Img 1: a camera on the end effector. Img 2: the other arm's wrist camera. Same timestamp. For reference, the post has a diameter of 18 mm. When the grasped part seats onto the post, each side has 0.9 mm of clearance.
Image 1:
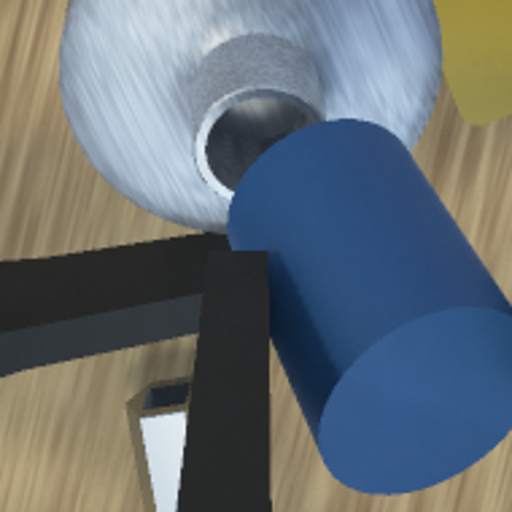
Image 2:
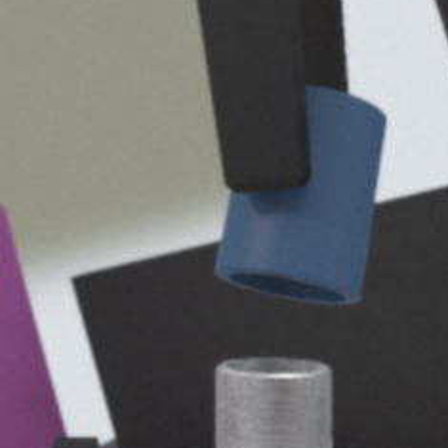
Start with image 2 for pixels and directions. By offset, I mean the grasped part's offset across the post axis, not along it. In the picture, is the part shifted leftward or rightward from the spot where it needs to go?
It's shifted rightward.

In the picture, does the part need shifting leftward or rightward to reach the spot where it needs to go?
It needs shifting leftward.

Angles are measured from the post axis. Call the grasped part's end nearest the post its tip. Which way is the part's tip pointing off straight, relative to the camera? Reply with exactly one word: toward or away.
toward

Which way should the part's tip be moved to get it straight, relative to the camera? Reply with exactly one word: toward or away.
away

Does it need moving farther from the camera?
No.

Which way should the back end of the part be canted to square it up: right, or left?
It should be canted left.

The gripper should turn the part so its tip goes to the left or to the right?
So the tip goes to the right.
